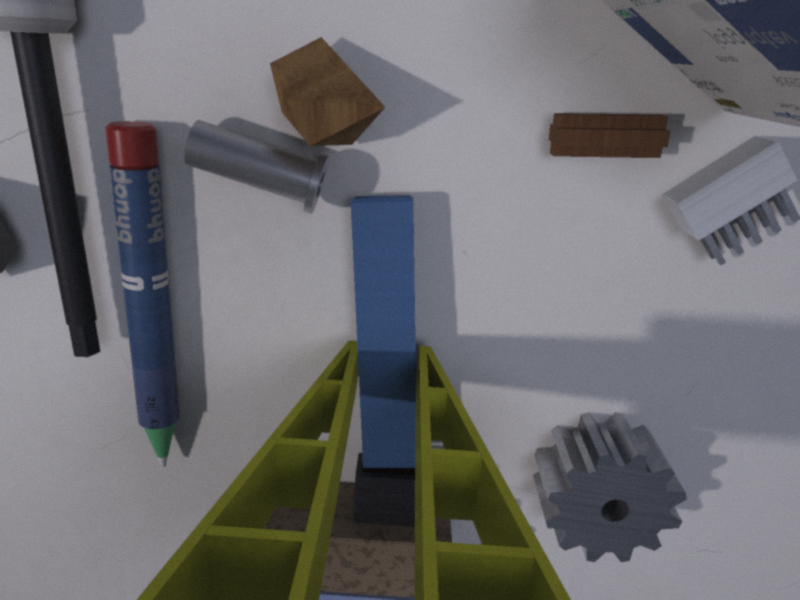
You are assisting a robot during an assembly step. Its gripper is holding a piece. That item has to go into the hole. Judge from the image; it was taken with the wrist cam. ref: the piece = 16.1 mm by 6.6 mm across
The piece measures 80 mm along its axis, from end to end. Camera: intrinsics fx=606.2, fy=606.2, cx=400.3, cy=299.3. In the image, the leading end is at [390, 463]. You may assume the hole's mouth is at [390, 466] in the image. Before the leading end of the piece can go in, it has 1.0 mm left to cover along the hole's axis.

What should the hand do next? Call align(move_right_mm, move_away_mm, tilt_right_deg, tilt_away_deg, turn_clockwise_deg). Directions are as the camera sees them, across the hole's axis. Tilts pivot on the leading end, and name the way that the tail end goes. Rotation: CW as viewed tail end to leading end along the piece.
align(0.1, -0.1, 5, -4, 0)

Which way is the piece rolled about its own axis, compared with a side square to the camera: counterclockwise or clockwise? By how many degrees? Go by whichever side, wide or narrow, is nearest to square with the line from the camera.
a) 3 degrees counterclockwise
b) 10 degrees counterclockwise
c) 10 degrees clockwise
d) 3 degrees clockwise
d

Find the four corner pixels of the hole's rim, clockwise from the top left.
[363, 456], [418, 460], [418, 476], [361, 472]

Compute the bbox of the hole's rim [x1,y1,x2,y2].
[361, 456, 418, 476]

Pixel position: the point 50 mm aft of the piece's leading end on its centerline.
[385, 307]

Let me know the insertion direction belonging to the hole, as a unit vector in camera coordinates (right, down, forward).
[-0.07, 0.92, 0.38]

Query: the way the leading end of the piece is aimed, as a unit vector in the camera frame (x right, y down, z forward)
[0.02, 0.95, 0.32]

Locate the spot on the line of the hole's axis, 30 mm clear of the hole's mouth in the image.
[397, 379]

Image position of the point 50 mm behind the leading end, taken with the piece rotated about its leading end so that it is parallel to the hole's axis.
[401, 312]

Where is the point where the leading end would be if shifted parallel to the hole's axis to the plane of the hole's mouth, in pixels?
[390, 465]
